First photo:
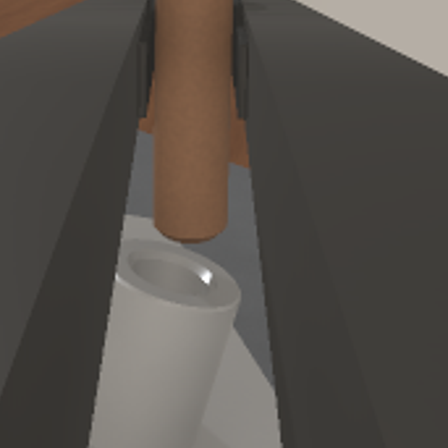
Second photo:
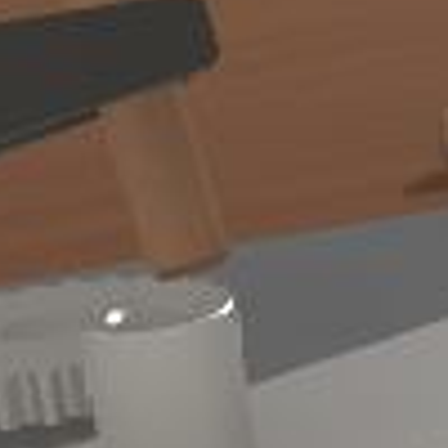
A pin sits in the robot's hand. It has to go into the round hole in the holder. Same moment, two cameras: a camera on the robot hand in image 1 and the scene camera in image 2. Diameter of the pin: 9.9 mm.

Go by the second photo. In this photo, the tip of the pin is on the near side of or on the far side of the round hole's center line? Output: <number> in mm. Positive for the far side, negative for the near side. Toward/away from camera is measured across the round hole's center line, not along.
0.2

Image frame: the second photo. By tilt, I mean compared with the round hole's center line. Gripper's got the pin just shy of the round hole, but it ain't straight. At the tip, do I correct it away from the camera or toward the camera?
Away

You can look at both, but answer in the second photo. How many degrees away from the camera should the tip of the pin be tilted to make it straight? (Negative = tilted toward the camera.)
14.2°

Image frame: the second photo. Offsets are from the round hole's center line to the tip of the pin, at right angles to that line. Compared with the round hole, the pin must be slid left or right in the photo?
Left

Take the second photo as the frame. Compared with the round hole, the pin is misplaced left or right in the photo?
Right

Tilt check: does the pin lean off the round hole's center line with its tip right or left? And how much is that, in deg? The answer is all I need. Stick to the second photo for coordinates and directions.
Right, 7.5°

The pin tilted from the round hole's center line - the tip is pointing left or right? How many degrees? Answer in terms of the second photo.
Right, 7.5°
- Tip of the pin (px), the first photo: [189, 231]
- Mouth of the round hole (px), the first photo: [172, 271]
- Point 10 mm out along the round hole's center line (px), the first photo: [194, 198]
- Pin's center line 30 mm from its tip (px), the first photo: [194, 10]
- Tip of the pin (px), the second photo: [193, 273]
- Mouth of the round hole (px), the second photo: [155, 311]
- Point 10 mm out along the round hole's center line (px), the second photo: [141, 230]
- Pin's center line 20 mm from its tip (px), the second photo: [143, 111]
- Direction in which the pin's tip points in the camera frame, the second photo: [0.29, 0.95, 0.11]
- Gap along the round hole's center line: 3.8 mm
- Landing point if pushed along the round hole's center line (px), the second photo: [198, 304]
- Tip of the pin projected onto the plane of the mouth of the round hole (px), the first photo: [181, 258]
